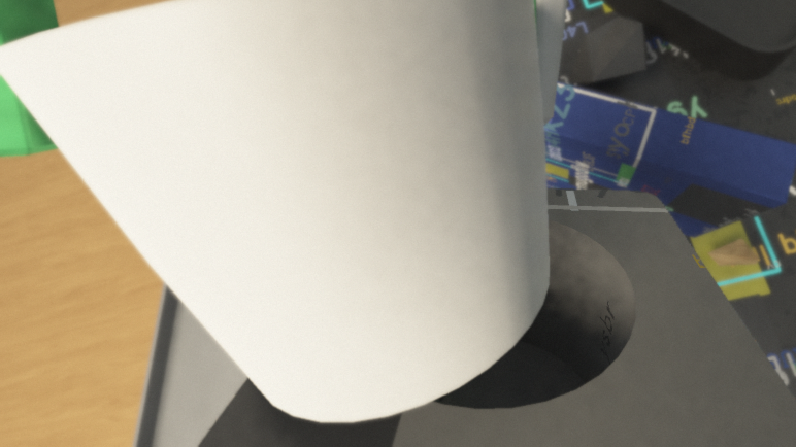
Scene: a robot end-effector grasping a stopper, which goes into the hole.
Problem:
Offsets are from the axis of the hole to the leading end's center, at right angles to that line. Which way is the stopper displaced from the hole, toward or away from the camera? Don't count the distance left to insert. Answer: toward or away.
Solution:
toward
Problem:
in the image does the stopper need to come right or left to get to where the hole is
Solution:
right
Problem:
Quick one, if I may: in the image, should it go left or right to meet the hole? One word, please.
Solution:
right
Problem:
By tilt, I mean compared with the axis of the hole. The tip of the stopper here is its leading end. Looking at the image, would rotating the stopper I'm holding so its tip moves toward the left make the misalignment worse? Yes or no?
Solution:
No
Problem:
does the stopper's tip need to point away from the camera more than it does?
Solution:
yes
